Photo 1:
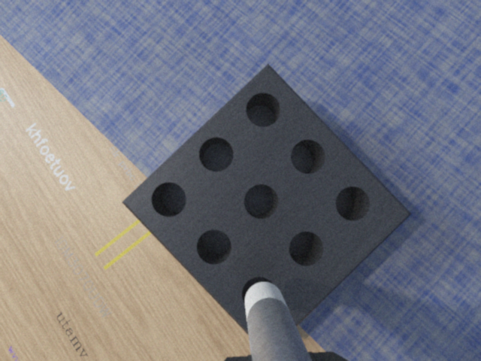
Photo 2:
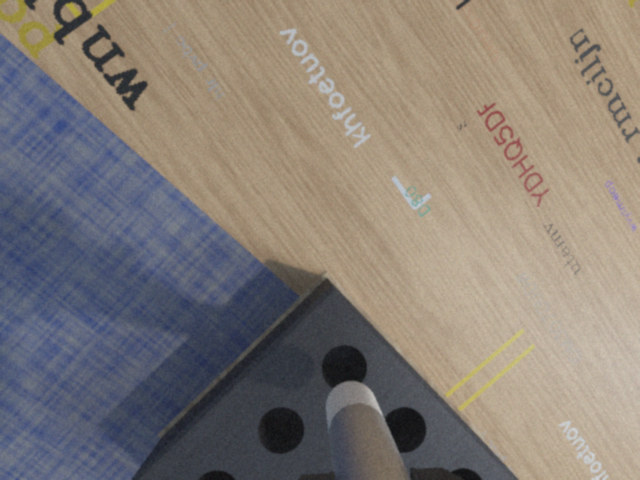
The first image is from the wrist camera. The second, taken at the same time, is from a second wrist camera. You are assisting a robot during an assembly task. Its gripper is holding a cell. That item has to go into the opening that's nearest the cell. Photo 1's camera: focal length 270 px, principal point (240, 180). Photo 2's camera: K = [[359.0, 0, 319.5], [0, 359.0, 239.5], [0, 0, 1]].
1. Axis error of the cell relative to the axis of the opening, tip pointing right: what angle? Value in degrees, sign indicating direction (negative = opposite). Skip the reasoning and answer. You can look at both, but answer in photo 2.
1
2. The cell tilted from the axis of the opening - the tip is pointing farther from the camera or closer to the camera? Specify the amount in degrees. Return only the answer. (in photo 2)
0°
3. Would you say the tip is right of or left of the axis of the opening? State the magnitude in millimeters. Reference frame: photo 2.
left, 1.7 mm
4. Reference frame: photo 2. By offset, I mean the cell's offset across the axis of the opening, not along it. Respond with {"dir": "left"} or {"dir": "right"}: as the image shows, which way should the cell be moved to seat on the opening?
{"dir": "right"}
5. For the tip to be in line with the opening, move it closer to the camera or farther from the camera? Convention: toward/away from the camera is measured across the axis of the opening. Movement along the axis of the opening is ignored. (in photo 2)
closer
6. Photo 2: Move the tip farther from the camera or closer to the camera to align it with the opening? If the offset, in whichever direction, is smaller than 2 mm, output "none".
closer
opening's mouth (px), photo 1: (259, 294)
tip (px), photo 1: (263, 300)
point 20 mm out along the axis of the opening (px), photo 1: (263, 316)
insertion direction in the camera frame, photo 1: [-0.02, 0.02, 1.00]
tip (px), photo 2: (351, 406)
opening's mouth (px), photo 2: (344, 368)
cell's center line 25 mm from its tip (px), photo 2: (365, 458)
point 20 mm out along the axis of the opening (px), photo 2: (352, 392)
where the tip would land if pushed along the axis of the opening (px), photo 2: (343, 382)
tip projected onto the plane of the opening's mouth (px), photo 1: (259, 283)
